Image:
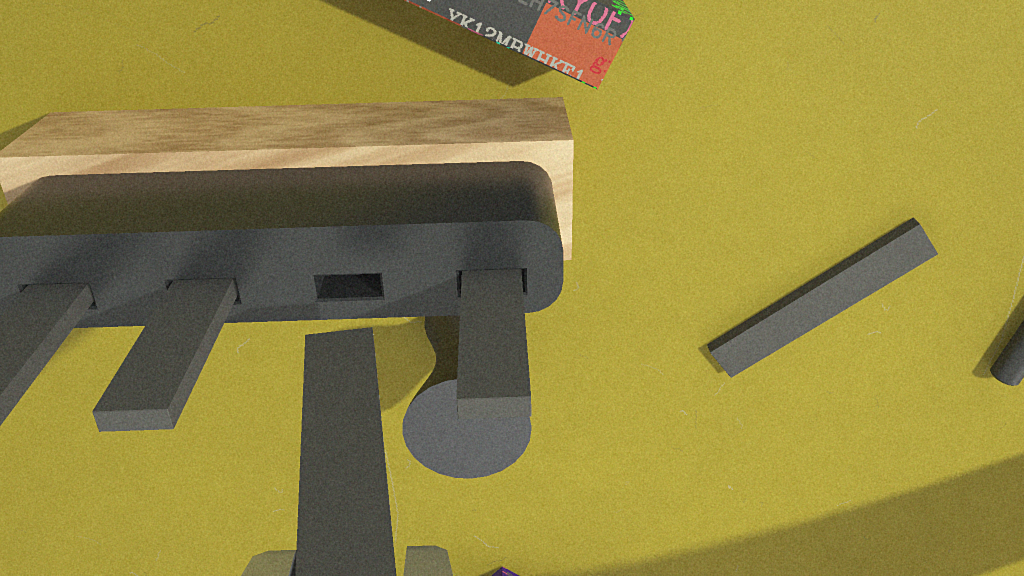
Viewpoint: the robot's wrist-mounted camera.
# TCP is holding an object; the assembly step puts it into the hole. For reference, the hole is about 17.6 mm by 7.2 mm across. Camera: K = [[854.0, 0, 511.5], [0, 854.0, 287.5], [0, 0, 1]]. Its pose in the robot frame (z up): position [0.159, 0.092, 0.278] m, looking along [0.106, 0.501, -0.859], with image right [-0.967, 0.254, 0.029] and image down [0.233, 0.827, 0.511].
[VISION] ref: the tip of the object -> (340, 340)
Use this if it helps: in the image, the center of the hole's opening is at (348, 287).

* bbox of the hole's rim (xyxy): [313, 274, 382, 300]
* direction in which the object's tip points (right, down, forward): [-0.19, -0.46, 0.87]
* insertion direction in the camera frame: [-0.03, -0.51, 0.86]

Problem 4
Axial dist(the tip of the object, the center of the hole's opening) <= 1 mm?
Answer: no
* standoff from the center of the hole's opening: 25 mm
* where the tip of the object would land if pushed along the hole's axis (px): (353, 287)
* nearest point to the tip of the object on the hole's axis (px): (333, 340)

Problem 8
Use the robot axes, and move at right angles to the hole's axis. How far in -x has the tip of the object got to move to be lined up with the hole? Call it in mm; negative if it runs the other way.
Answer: -2

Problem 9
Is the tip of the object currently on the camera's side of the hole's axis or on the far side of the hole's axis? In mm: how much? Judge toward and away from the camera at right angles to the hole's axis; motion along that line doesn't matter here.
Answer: 1 mm to the camera's side

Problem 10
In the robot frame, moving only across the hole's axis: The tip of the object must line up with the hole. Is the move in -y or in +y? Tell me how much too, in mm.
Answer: 0 mm

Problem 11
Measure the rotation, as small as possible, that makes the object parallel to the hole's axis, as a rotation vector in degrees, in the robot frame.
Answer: [0, 10, 0]

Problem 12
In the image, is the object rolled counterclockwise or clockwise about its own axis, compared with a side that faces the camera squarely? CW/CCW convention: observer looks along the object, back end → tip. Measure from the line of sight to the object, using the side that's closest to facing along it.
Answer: counterclockwise

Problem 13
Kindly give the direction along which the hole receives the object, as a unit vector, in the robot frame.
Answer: [0.00, 0.00, -1.00]

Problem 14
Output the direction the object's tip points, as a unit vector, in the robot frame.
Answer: [0.17, 0.00, -0.99]

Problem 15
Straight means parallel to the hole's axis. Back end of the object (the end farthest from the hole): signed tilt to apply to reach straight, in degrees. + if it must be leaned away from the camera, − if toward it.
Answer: 5°

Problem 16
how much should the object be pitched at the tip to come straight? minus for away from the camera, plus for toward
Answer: +5°

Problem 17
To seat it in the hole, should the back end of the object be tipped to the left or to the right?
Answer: left
